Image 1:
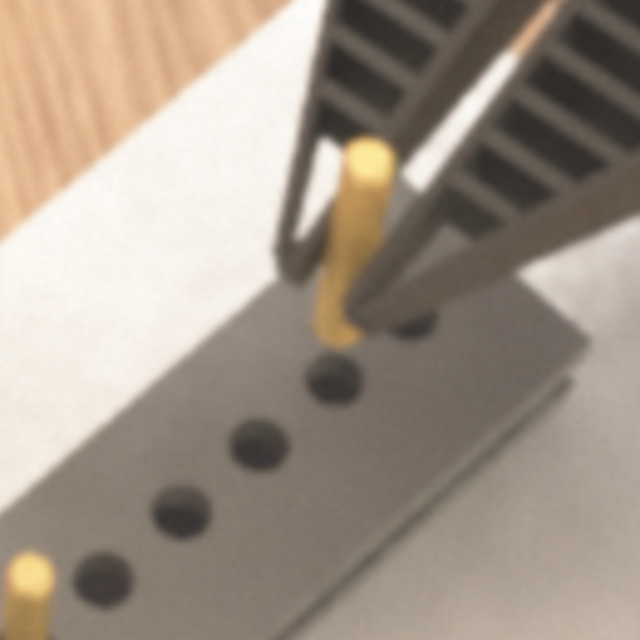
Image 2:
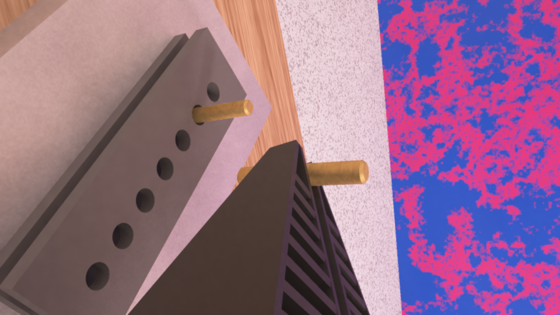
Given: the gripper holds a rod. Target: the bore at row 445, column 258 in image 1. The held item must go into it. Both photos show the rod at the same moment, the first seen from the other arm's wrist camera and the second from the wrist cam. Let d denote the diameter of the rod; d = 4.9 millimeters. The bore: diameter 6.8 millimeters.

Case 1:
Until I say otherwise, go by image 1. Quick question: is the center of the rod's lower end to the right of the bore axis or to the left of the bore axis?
Right

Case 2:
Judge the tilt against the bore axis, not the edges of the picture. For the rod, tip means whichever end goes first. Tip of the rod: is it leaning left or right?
Right.

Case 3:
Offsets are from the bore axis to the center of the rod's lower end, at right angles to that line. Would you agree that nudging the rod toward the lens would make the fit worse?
Yes

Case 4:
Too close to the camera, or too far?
Too close.

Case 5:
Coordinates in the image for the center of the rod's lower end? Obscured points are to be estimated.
(338, 327)

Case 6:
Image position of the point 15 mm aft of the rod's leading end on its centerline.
(352, 247)

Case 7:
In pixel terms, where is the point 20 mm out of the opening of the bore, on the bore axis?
(279, 359)

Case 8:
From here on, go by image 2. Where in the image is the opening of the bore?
(145, 200)

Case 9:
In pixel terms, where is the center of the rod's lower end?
(241, 177)

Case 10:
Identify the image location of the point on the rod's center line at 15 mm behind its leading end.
(300, 174)

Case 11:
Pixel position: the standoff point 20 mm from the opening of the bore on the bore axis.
(201, 198)

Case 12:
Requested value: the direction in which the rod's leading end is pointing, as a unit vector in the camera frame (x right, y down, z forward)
[-0.89, 0.06, 0.45]

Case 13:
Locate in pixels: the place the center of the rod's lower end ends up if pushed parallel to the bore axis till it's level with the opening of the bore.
(133, 184)

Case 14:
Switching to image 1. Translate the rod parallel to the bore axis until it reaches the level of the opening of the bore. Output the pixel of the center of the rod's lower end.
(295, 485)
